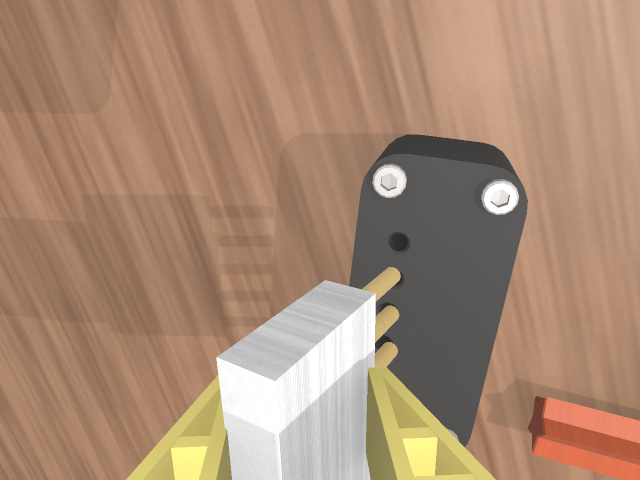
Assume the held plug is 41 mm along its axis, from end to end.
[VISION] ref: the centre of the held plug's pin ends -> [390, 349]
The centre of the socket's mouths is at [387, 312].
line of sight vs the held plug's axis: 40.7°
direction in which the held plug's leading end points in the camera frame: [0.54, -0.32, 0.78]
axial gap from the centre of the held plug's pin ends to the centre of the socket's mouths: 11 mm
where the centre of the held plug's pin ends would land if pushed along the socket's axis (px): [396, 322]
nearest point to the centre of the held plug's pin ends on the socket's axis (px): [380, 338]
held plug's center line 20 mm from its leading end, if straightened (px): [375, 415]

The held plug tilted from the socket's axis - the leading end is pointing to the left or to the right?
right

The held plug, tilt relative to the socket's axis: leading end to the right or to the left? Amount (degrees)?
18.1° right

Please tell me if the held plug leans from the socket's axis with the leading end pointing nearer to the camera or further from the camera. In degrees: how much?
5.3° nearer

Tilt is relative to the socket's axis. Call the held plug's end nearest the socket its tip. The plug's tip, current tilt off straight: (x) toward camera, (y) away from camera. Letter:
x

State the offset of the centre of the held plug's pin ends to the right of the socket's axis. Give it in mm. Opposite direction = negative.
2

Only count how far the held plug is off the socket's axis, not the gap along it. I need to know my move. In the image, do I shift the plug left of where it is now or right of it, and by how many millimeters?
Left of it, 2 mm

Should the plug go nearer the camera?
Yes

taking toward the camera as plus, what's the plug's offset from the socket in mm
-2 mm

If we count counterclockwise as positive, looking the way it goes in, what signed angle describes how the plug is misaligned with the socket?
6.1°

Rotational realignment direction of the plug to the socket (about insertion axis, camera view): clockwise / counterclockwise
clockwise
